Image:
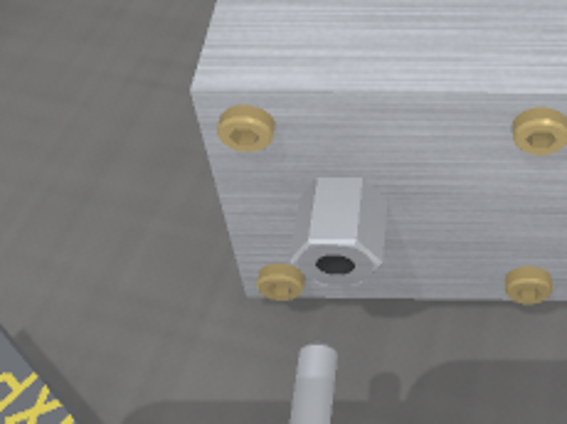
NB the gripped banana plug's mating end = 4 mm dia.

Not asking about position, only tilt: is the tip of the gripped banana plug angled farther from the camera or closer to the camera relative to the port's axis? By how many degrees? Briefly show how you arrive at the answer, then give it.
If it were straight, the gripped banana plug would be seen about 66° from end-on
It's seen about 66° from end-on
Its rear end leans 66 - 66 = 0°
So: 0°

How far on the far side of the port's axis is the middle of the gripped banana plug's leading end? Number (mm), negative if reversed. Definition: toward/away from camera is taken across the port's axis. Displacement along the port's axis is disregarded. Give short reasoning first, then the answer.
Tip at (319, 348), port at (335, 264)
Gap along the axis ≈ 9.0 mm
Pushed straight in, it lands at (329, 266)
Its miss has a component of 1.8 px farther from the camera
Scale that way ≈ 4.63 px/mm
Offset = 1.8 / 4.63 = 0.4 mm
So: +0.4
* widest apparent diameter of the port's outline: 39 px
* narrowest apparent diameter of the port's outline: 21 px
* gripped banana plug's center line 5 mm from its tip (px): (312, 399)
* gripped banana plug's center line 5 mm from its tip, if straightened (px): (312, 399)
